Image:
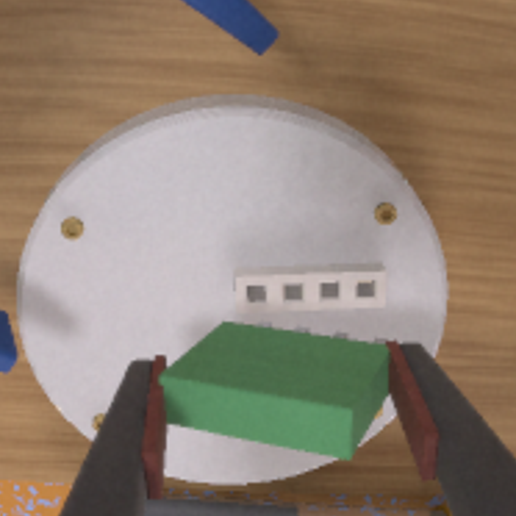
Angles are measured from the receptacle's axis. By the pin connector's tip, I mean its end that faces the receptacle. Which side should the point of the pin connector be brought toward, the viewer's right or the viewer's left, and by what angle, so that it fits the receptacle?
The viewer's left, 23.0°
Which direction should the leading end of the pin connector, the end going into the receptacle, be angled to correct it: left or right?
left
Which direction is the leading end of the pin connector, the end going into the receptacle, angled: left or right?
right
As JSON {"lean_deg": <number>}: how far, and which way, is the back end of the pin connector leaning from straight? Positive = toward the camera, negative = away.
{"lean_deg": 14.6}
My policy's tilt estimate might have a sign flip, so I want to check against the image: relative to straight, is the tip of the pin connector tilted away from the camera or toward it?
The tip is tilted away from the camera.
